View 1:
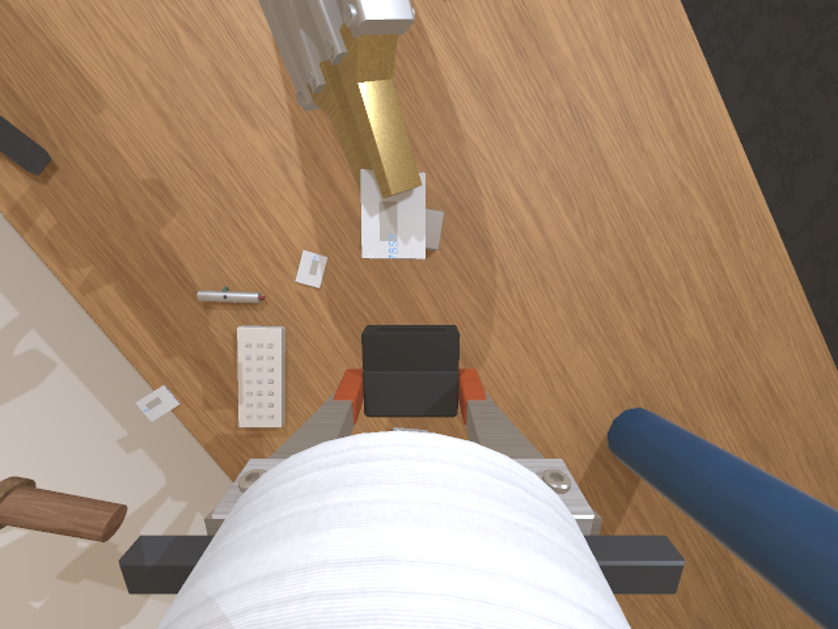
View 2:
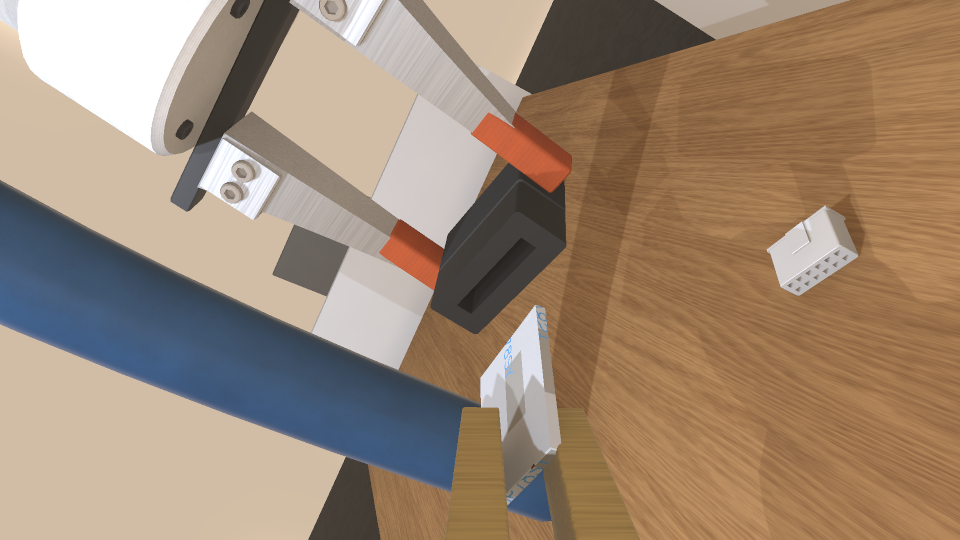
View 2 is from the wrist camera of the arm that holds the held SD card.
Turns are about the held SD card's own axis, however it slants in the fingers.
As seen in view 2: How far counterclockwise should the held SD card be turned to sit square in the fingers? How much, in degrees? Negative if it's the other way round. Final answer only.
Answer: 24.7

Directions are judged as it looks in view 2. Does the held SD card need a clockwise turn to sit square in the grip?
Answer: no
